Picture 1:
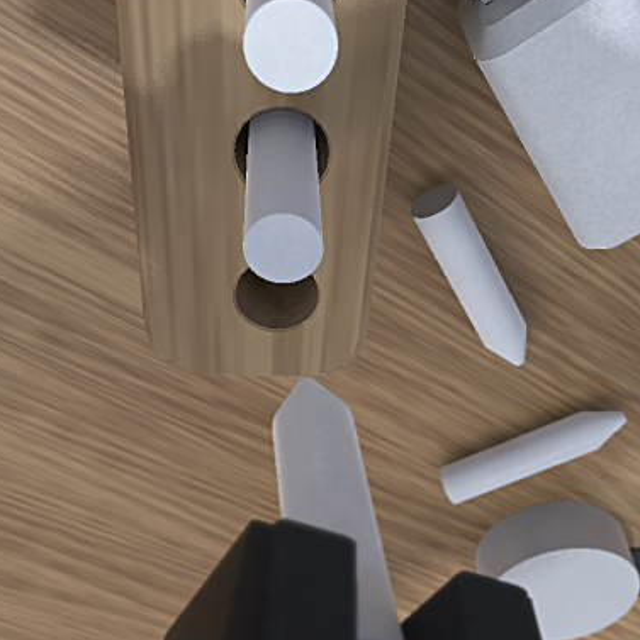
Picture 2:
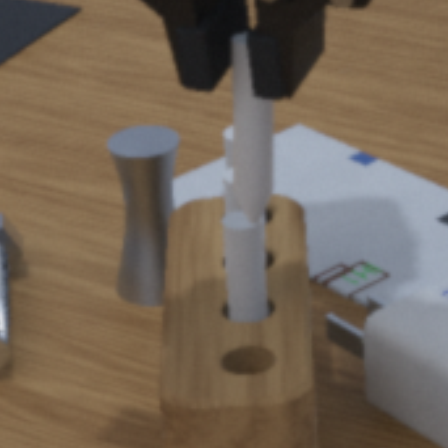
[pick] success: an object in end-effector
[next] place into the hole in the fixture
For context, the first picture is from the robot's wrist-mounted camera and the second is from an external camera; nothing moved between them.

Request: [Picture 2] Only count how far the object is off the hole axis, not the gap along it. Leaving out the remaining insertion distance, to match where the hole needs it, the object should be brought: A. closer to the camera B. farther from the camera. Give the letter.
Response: A

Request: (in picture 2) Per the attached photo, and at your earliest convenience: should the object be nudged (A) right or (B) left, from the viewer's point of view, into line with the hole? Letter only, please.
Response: B

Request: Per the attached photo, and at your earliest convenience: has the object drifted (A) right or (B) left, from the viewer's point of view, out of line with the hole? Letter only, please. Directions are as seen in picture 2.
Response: A

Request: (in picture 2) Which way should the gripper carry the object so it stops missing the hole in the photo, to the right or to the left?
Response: It should carry it to the left.

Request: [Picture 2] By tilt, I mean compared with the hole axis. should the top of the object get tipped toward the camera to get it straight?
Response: yes

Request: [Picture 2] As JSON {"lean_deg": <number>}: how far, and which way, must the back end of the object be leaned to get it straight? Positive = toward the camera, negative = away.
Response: {"lean_deg": 6}

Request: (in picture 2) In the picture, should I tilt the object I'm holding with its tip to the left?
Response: No

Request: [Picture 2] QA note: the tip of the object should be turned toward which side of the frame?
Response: Right
